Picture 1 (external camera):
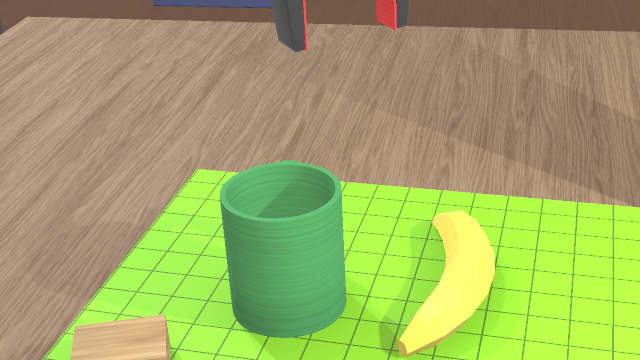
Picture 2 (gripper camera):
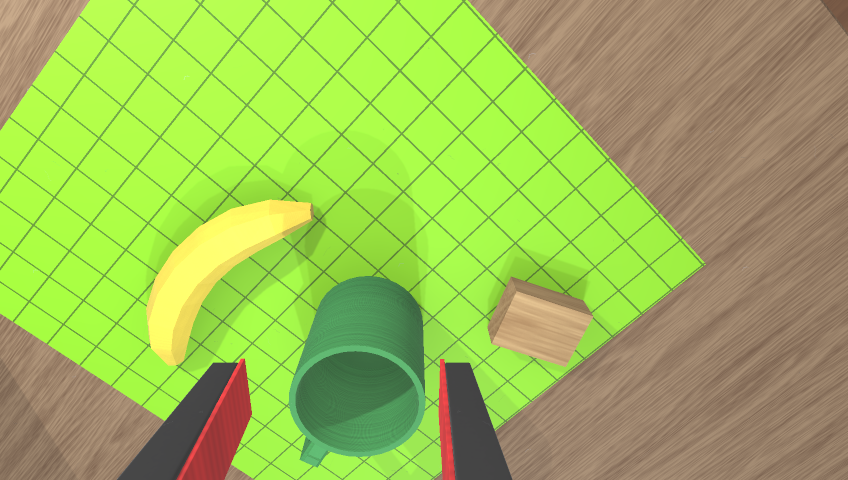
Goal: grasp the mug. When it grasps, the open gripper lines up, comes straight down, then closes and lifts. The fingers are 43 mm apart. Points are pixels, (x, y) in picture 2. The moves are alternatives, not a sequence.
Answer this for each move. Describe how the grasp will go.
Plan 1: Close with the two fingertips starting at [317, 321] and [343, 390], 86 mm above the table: The fingers miss it, and close on air.
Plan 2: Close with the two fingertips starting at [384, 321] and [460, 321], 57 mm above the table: A finger hits the mug on the way in.
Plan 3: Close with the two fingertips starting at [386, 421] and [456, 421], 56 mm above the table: A finger hits the mug on the way in.
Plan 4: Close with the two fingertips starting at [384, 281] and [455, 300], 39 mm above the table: The fingers miss it, and close on air.
